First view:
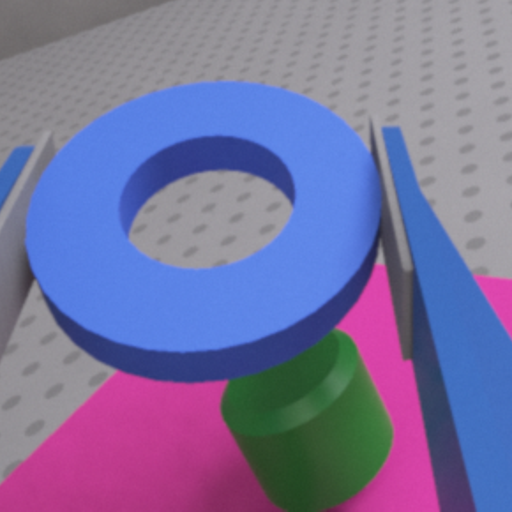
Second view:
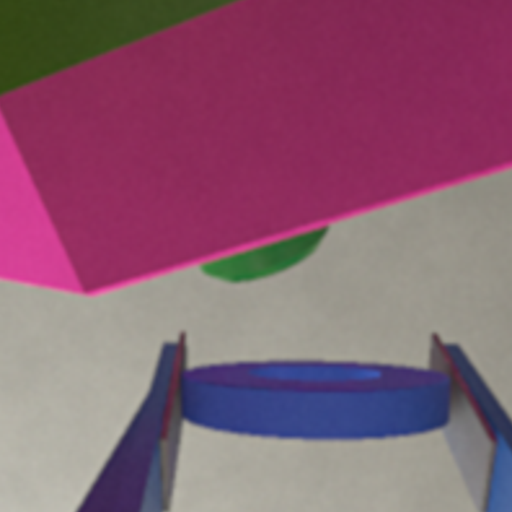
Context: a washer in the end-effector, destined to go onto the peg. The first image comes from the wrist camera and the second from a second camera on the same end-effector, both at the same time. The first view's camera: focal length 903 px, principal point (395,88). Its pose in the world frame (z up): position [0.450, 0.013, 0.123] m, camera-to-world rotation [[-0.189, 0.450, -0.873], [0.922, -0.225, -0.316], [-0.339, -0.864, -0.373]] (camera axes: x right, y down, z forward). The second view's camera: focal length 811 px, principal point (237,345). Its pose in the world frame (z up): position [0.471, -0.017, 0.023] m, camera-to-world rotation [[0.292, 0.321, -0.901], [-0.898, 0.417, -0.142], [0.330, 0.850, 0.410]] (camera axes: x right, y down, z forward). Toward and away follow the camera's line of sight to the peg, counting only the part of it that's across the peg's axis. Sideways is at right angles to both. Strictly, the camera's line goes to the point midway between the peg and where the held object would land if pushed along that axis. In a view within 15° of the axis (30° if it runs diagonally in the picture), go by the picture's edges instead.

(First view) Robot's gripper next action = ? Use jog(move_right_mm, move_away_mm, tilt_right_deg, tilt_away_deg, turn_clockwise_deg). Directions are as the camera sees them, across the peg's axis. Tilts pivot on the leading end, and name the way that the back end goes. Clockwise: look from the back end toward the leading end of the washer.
jog(0.0, -1.7, -11, 27, 0)

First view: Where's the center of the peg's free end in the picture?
(283,366)

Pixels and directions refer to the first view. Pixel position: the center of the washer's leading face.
(213,232)

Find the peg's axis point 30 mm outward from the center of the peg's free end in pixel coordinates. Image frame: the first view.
(175,157)

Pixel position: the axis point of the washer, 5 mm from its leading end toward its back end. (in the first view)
(209,203)

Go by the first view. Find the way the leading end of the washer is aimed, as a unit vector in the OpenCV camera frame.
[-0.03, 0.74, 0.67]

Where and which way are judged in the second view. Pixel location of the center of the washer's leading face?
(313,372)

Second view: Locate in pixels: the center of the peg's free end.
(268,256)

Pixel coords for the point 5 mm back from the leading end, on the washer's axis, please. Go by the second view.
(313,407)

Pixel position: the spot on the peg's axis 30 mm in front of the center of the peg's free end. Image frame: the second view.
(332,440)

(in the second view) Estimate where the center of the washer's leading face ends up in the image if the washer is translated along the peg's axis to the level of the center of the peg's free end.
(271,251)

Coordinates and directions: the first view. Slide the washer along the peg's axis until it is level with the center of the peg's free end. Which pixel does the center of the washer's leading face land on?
(279,359)

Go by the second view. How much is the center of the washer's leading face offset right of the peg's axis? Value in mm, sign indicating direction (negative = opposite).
0.7

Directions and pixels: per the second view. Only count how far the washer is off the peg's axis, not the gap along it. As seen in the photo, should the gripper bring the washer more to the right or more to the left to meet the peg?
It should bring it more to the left.
